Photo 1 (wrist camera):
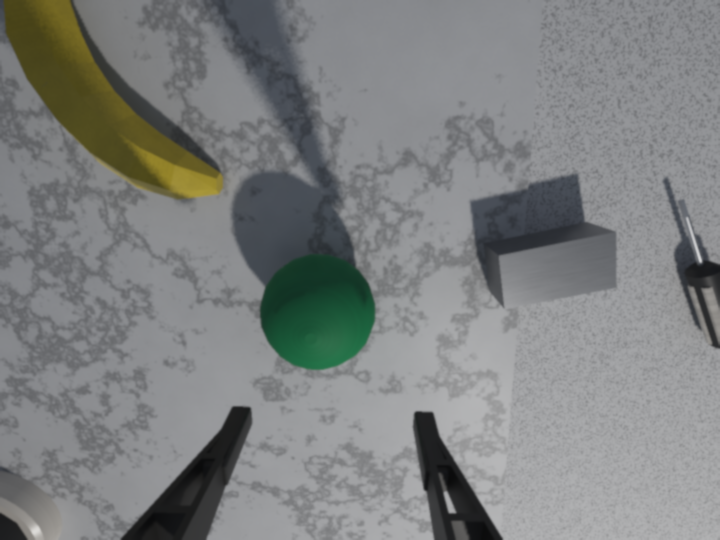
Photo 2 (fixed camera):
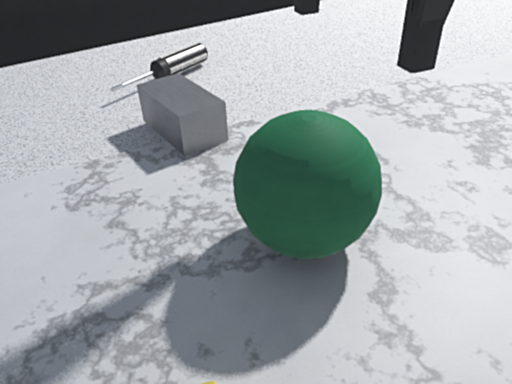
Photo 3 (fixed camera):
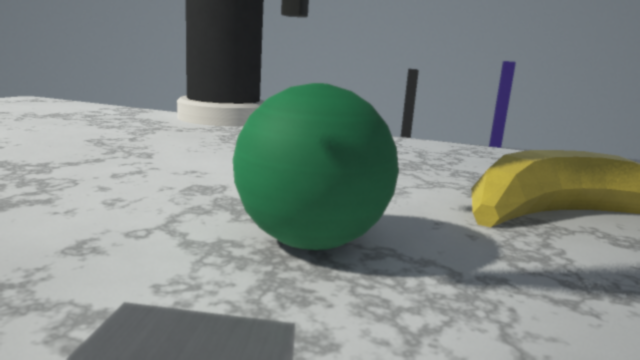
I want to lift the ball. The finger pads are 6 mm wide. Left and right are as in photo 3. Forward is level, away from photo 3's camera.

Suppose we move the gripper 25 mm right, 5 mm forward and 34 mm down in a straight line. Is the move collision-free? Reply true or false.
true
